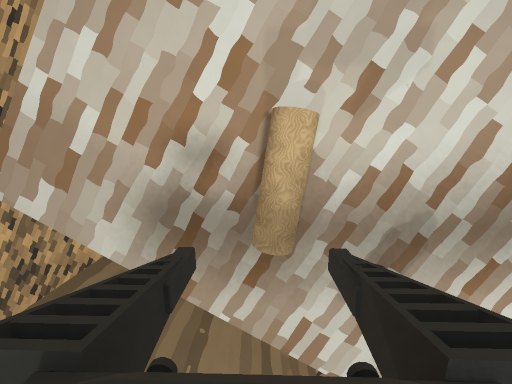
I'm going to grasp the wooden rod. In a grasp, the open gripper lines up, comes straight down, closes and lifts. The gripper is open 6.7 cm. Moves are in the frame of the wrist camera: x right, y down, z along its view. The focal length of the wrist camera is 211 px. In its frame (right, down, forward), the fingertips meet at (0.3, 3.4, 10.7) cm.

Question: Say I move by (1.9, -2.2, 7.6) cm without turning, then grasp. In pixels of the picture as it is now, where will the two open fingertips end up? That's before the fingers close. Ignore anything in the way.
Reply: (242, 206) and (320, 206)

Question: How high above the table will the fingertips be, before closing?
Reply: 3.7 cm

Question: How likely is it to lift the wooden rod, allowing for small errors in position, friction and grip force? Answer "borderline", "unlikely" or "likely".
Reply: unlikely

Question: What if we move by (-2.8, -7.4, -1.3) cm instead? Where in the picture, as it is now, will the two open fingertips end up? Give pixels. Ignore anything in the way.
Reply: (125, 103) and (275, 101)

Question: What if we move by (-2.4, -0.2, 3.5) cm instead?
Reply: (174, 238) and (273, 239)

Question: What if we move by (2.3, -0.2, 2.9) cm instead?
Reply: (243, 240) and (348, 241)

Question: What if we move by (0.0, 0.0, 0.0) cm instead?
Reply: (195, 258) and (328, 260)

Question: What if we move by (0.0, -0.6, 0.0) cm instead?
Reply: (195, 246) and (328, 248)

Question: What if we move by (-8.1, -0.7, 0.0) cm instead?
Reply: (36, 243) and (166, 244)

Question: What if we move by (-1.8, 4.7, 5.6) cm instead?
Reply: (192, 295) and (279, 296)

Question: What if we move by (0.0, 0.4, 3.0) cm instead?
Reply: (208, 249) and (312, 250)
